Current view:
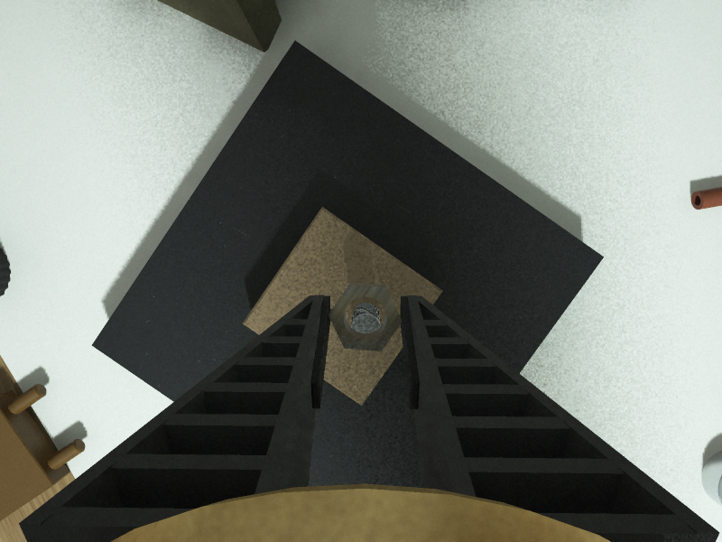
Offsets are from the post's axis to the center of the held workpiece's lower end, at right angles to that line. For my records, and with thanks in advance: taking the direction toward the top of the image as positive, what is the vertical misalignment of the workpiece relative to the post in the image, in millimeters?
+6.7 mm

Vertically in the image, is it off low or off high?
High
